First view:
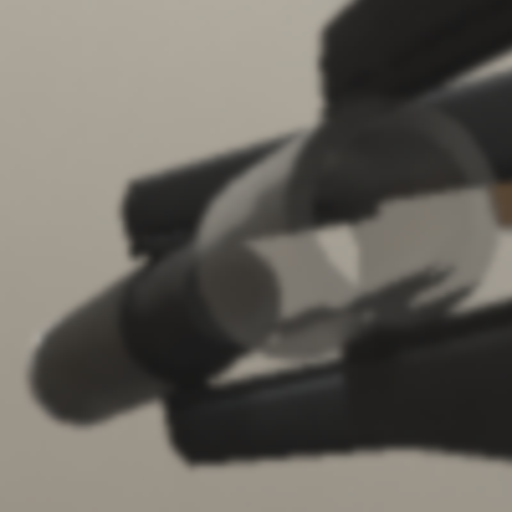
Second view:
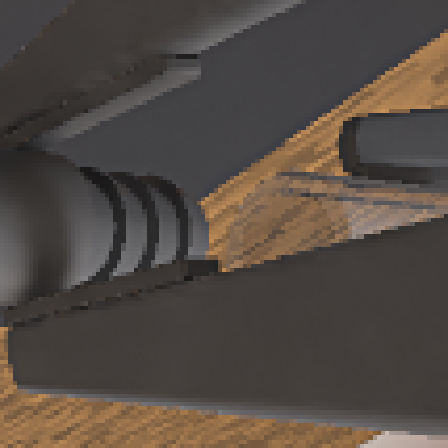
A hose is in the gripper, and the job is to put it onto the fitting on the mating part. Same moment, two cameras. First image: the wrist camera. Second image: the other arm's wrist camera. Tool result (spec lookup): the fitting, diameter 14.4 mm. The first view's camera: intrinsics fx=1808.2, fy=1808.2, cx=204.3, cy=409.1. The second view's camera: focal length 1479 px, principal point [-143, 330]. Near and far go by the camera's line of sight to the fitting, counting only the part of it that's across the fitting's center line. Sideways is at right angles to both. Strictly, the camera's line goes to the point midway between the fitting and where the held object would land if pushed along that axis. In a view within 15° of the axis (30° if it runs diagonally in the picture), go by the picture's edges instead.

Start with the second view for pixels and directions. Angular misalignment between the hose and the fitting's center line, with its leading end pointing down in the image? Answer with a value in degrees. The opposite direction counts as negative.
0
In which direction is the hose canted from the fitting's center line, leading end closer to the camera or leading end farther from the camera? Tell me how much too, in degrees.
0°
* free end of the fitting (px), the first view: [233, 293]
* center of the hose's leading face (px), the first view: [289, 264]
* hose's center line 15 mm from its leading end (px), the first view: [341, 237]
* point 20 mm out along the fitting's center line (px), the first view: [290, 263]
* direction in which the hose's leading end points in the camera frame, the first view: [-0.27, 0.08, 0.96]
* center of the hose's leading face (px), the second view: [286, 248]
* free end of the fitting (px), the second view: [173, 239]
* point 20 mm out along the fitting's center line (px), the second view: [287, 248]
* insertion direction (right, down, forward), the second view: [-0.83, -0.02, -0.55]
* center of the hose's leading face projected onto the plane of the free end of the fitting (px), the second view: [173, 239]
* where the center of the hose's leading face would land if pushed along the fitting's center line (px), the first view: [232, 293]
